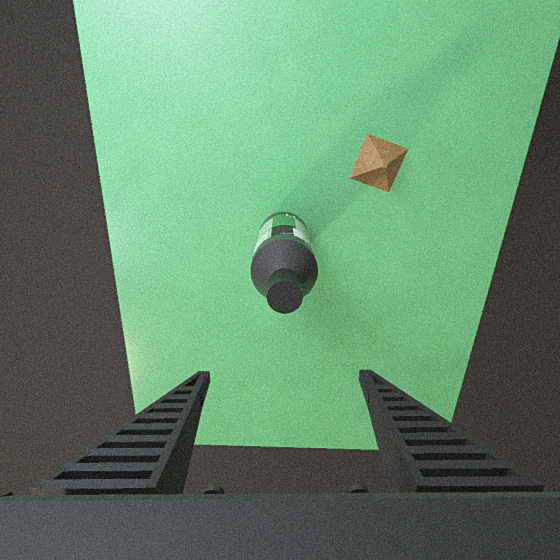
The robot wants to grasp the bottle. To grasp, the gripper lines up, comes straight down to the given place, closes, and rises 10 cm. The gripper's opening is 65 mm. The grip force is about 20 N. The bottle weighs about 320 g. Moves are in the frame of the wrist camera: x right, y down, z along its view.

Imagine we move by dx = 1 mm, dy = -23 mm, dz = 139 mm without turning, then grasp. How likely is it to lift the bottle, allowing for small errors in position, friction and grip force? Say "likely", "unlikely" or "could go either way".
could go either way
